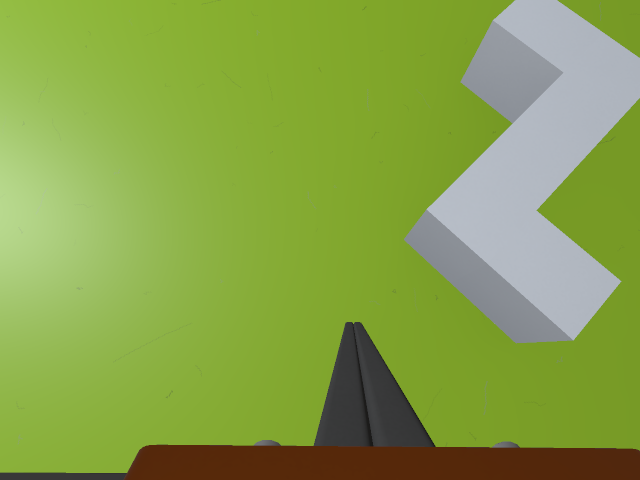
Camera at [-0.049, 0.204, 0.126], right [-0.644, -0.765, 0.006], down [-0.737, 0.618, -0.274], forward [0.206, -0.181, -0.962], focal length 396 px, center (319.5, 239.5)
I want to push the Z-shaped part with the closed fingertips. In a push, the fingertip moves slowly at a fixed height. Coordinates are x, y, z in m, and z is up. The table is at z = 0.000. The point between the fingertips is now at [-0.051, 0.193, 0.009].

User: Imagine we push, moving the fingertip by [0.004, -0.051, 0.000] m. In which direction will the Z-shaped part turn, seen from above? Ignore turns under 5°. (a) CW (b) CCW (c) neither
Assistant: c
